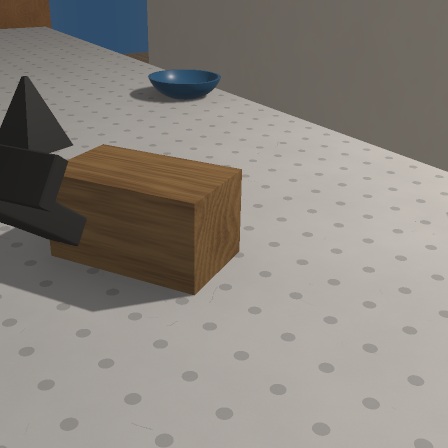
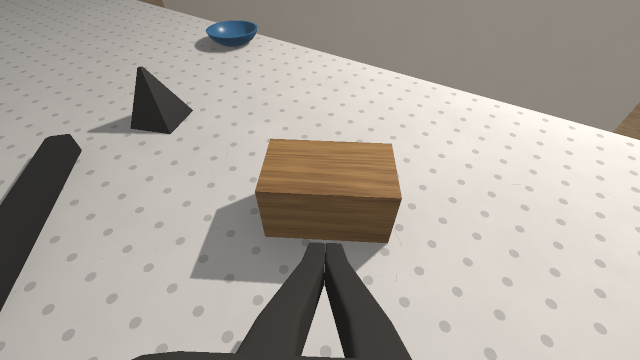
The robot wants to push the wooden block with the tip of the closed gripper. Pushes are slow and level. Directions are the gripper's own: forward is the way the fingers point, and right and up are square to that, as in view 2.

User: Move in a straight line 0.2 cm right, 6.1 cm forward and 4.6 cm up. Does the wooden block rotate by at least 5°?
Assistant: No.
